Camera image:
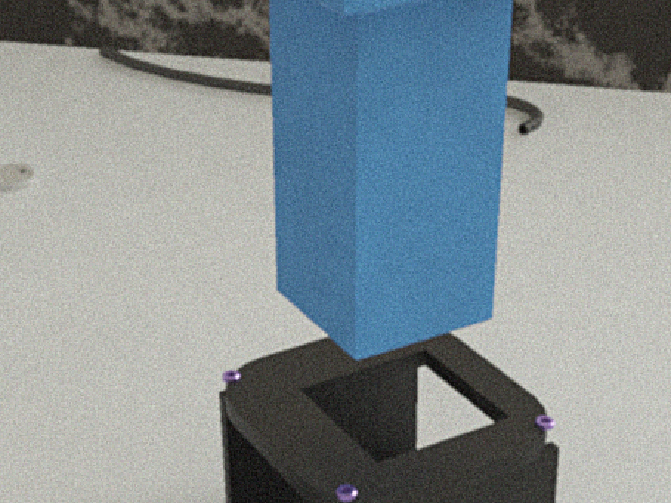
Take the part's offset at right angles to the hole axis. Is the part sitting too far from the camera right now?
No
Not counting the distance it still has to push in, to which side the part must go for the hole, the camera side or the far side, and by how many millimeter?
To the far side, 3 mm.
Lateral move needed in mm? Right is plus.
5 mm
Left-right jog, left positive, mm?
-5 mm
